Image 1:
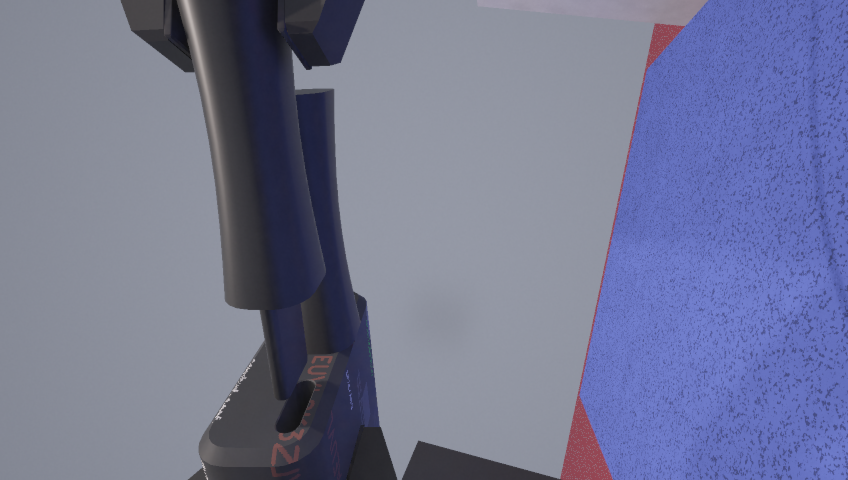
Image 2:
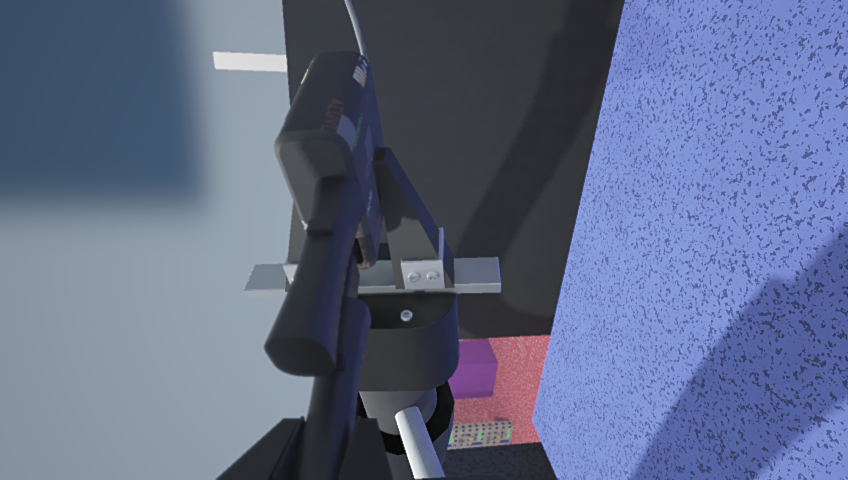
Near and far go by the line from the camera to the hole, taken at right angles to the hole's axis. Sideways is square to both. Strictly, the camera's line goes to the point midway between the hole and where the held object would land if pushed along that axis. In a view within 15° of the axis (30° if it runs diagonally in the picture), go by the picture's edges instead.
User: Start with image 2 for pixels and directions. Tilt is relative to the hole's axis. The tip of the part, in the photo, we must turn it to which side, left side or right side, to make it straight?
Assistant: right

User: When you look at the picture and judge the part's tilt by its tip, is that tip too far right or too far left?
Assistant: The tip is too far left.
